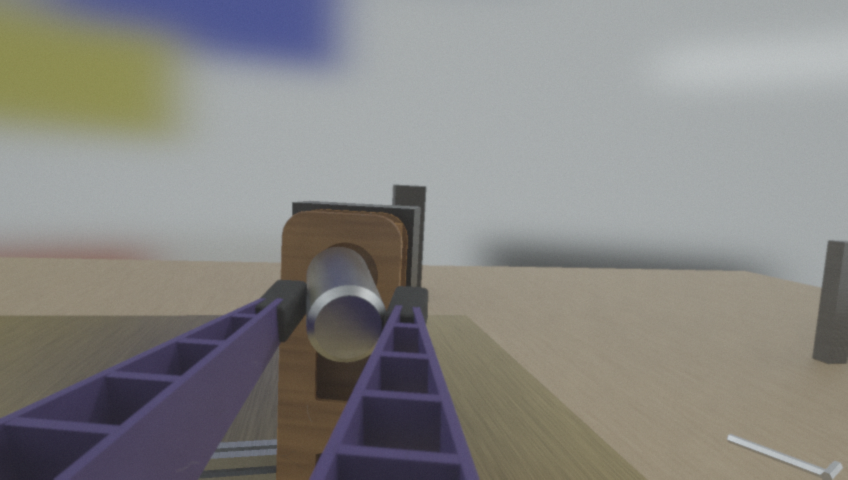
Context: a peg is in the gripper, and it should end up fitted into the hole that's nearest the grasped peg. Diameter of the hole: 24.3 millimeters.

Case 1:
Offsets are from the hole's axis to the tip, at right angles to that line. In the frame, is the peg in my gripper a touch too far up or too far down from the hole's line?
up

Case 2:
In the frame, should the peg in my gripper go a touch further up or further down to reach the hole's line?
down

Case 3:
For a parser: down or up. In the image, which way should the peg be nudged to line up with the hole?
down

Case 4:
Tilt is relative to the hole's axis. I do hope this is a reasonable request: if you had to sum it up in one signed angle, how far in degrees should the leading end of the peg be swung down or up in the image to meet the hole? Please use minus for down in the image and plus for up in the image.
-6.1°

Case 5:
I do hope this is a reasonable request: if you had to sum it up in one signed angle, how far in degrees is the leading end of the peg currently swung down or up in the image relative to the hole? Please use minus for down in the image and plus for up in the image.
+6.1°

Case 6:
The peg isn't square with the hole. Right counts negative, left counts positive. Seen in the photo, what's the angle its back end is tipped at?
-18.1°

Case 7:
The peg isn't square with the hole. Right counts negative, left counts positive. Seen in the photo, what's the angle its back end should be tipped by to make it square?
18.1°
